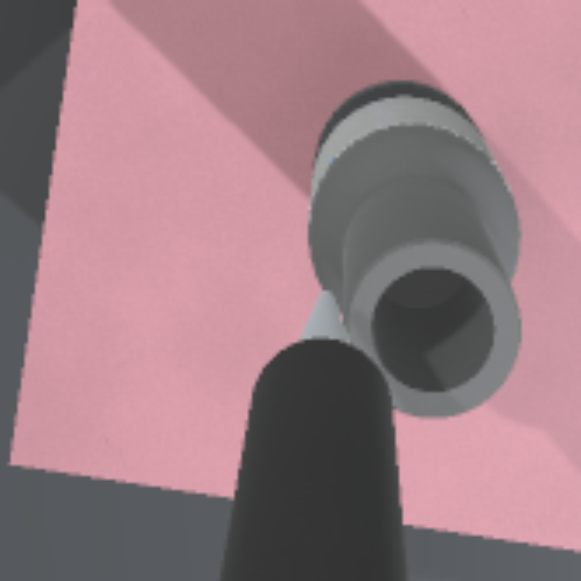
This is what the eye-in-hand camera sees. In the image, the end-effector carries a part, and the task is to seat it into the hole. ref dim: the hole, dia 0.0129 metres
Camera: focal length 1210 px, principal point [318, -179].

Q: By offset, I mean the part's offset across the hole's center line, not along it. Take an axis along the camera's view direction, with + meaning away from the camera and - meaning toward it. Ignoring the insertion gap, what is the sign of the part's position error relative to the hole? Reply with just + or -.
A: -
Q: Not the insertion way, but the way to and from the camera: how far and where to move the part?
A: 6 mm farther from the camera
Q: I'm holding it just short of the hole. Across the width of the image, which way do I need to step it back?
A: To the right.
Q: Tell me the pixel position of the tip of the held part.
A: [326, 298]
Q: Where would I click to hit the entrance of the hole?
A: [432, 329]
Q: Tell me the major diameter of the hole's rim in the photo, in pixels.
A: 125 px
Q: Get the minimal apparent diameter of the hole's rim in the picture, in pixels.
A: 122 px
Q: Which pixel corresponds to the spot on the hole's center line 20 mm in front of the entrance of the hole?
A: [449, 415]
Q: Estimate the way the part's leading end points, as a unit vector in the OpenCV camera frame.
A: [0.02, 0.04, 1.00]
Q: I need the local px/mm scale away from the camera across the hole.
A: 9.7
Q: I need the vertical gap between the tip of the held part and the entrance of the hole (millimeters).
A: 5 mm
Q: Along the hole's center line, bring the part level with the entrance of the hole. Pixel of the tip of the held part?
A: [327, 281]
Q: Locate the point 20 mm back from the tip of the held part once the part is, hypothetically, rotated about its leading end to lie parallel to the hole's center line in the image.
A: [323, 382]
